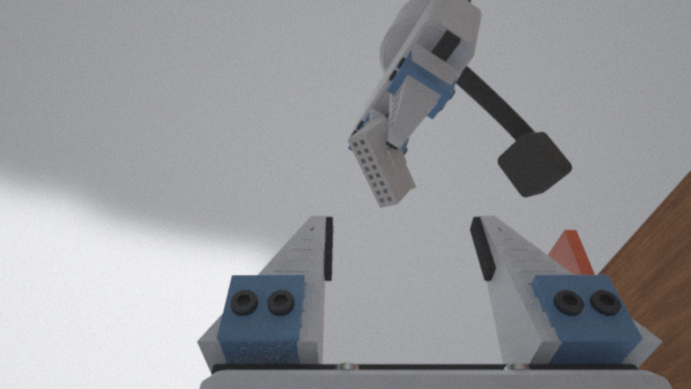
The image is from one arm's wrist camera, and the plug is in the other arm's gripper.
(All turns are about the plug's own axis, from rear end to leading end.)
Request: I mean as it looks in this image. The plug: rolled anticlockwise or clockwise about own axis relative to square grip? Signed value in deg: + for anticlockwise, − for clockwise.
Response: -29
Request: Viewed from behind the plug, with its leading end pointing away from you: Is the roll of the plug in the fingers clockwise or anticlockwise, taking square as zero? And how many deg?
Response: anticlockwise, 29°
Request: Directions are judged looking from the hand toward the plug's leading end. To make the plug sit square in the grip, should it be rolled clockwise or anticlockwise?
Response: clockwise
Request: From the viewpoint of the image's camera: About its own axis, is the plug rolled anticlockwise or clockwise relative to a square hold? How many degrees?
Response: clockwise, 29°
